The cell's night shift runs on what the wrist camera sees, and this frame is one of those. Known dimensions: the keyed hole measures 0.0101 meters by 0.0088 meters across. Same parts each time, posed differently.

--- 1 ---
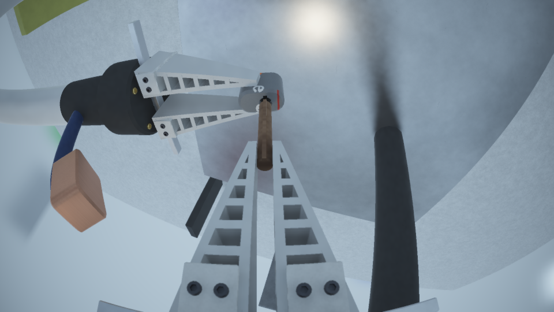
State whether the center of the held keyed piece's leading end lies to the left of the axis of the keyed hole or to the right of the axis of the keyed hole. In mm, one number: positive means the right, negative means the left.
0

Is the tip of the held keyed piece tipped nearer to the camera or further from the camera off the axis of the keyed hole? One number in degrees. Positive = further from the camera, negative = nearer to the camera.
0
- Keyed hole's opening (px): (265, 103)
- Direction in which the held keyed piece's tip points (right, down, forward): [-0.03, -0.71, 0.70]
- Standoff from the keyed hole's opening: 4 mm

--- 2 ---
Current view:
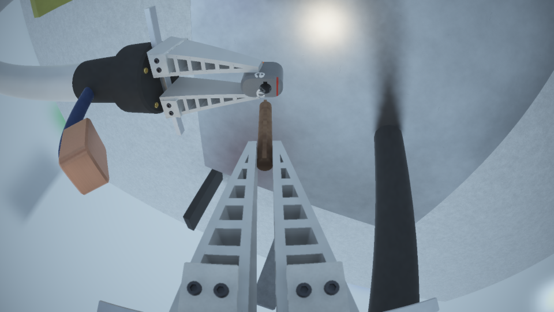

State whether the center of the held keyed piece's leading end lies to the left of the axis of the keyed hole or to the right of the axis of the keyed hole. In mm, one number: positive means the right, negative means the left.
2

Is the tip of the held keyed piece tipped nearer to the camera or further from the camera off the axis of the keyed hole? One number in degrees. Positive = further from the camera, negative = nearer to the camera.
0
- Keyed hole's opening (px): (265, 88)
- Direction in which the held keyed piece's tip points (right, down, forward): [-0.03, -0.71, 0.70]
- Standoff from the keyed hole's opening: 21 mm

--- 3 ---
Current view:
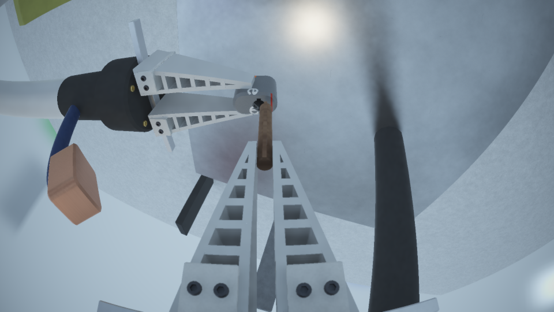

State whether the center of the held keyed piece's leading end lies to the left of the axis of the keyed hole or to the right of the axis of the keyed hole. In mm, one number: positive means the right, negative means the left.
5

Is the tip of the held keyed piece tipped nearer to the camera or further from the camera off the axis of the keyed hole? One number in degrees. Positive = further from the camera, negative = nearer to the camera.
2
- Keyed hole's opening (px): (259, 105)
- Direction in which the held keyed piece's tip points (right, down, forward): [-0.02, -0.68, 0.73]
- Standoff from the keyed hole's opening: 7 mm

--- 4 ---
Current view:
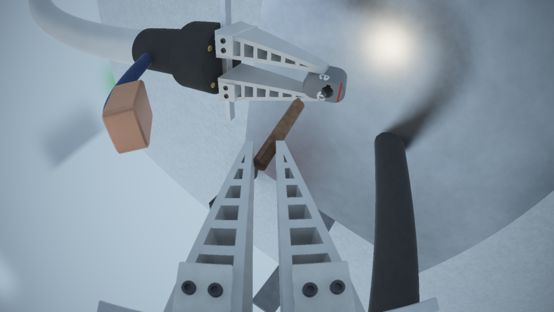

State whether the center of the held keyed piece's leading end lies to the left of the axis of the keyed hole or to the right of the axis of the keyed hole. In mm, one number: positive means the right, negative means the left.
-15

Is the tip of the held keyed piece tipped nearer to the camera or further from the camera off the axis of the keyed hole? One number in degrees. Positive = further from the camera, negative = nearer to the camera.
-10
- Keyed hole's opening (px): (327, 92)
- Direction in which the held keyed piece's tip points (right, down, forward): [0.43, -0.71, 0.56]
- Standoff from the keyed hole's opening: 24 mm

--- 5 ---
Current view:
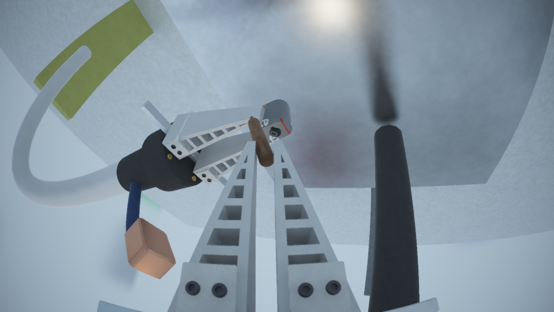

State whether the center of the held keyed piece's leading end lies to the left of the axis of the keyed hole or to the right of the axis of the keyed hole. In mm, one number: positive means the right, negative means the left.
-16

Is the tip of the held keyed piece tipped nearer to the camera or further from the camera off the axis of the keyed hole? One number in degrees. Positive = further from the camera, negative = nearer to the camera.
17
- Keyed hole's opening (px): (275, 132)
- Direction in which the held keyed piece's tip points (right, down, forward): [-0.21, -0.46, 0.86]
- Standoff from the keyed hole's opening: 5 mm

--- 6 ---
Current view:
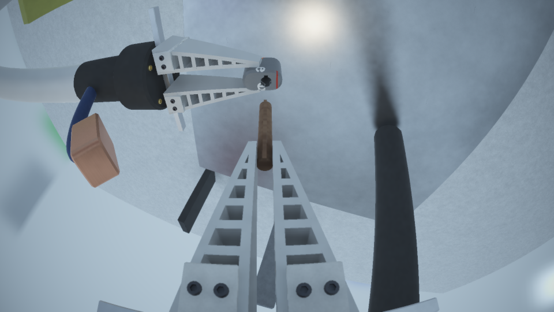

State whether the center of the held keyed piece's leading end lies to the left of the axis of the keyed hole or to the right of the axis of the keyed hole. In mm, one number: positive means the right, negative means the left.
0

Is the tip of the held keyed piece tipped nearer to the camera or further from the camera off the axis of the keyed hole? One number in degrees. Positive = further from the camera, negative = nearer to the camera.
0
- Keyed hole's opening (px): (266, 81)
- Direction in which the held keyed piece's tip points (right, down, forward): [-0.03, -0.71, 0.70]
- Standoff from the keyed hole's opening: 35 mm

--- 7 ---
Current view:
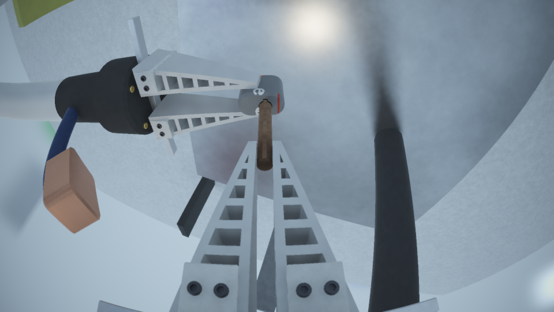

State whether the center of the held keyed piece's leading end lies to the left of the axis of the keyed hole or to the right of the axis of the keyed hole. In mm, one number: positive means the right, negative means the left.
0

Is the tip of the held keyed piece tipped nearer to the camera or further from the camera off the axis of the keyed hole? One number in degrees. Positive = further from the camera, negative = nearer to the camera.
0
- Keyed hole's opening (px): (265, 106)
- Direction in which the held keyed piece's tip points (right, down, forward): [-0.03, -0.70, 0.71]
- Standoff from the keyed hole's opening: 0 mm

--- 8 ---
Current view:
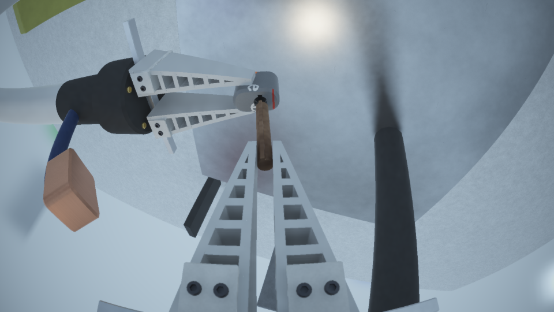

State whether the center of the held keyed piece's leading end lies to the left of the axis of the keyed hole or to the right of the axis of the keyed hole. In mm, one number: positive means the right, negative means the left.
1

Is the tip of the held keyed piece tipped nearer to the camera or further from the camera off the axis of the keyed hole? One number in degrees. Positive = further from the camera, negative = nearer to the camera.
1
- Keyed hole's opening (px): (260, 102)
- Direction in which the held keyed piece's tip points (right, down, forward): [-0.08, -0.70, 0.71]
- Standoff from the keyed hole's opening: 2 mm
